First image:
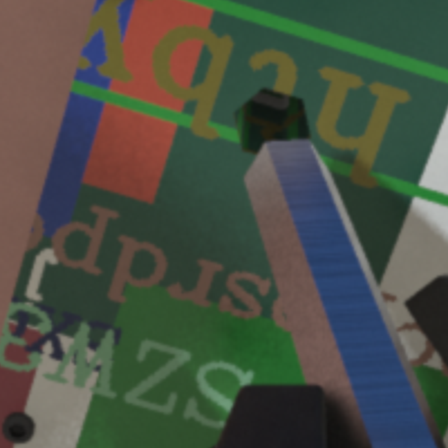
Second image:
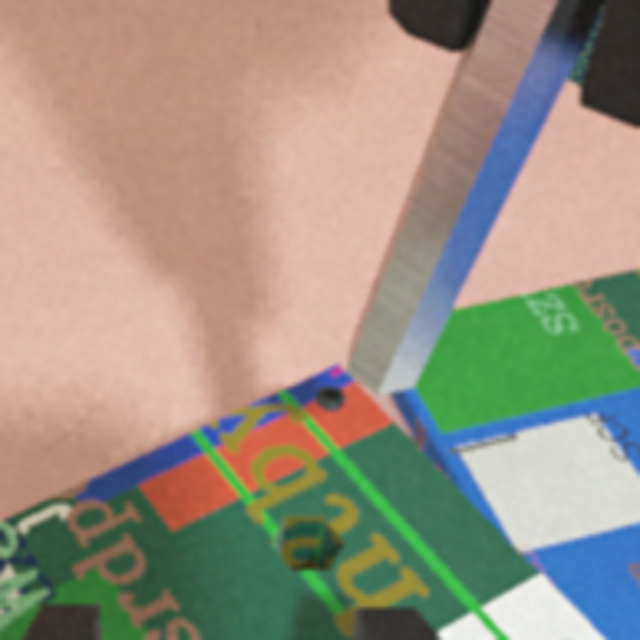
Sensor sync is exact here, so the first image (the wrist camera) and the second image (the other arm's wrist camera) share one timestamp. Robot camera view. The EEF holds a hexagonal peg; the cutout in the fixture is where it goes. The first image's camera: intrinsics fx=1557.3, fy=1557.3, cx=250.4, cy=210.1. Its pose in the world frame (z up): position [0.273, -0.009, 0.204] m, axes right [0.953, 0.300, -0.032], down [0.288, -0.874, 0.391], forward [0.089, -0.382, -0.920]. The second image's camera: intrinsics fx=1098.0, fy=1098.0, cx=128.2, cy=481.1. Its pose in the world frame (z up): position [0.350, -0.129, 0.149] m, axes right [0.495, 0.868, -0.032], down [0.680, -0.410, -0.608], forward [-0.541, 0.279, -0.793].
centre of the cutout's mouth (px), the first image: (272, 125)
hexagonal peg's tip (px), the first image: (286, 175)
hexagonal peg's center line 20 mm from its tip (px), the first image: (321, 269)
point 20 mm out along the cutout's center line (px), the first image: (268, 187)
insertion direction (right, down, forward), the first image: [0.03, -0.39, 0.92]
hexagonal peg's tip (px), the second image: (381, 363)
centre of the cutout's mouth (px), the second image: (307, 543)
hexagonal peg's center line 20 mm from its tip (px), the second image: (434, 243)
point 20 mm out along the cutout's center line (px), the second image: (324, 447)
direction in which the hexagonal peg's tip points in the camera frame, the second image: [-0.05, 0.48, 0.88]
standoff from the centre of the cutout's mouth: 31 mm
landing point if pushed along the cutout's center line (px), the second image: (346, 524)
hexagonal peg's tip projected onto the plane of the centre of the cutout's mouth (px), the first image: (289, 78)
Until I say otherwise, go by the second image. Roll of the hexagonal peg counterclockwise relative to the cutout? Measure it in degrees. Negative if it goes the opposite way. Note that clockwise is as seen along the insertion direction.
17.8
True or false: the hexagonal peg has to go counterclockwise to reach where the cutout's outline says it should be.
False.
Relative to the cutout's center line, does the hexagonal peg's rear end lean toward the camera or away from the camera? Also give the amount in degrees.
7.3° toward
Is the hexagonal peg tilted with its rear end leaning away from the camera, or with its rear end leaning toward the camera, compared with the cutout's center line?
toward
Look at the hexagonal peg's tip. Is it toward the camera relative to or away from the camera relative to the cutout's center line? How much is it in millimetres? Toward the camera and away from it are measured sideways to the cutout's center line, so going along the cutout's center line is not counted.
4 mm away
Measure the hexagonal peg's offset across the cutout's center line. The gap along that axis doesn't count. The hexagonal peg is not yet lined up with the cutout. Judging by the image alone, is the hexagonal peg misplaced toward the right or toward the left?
Toward the right
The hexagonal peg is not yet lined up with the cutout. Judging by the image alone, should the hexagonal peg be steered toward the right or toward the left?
Toward the left
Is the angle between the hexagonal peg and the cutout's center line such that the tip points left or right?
left
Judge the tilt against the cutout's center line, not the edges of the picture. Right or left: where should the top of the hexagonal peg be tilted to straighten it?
left
